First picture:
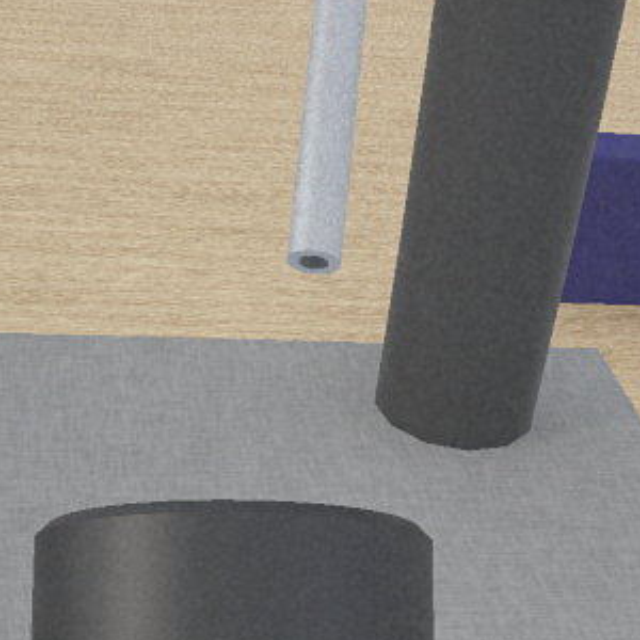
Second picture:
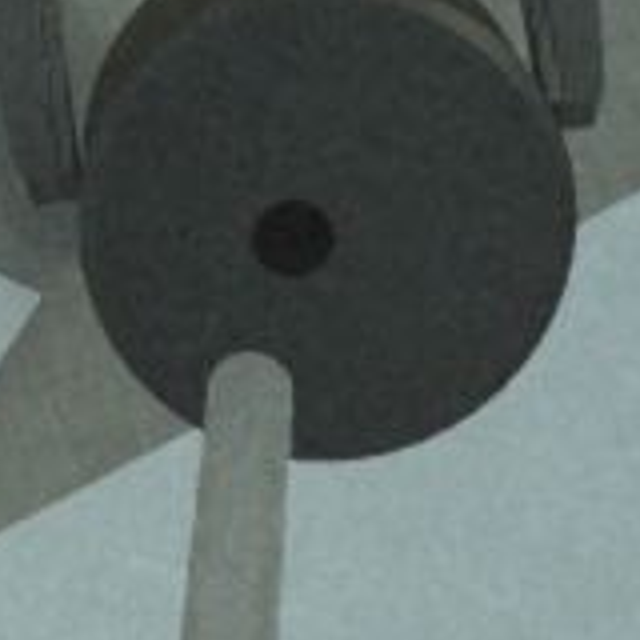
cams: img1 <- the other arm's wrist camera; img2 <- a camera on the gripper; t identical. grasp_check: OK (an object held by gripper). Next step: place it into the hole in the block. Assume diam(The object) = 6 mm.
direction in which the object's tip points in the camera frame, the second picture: [0.01, -0.46, 0.89]
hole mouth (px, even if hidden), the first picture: [264, 530]
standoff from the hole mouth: 29.9 mm
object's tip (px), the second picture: [250, 390]
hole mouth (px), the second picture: [292, 239]
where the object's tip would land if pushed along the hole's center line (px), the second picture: [235, 274]
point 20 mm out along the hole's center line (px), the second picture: [307, 310]
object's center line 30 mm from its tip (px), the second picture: [232, 600]
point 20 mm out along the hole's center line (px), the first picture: [266, 344]

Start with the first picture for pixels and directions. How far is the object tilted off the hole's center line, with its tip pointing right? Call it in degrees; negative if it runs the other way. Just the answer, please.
-5

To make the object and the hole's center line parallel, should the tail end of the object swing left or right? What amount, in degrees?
left, 5°

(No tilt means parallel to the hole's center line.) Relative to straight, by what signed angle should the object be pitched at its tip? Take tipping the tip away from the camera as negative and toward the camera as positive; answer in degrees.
-6°

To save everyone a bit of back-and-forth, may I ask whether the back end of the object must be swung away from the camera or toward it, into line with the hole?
Toward
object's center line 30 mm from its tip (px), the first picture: [338, 22]
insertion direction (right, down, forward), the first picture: [0.00, 0.99, -0.16]
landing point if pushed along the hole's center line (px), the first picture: [313, 534]

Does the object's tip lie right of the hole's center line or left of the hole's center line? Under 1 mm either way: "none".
right

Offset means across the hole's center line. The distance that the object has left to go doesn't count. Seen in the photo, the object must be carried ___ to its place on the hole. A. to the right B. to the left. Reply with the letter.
B
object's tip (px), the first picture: [313, 262]

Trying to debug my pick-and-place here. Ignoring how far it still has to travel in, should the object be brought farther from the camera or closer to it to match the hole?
Closer

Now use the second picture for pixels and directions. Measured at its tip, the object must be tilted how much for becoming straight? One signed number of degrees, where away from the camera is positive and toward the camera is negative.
+6°

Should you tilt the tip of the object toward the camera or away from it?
away
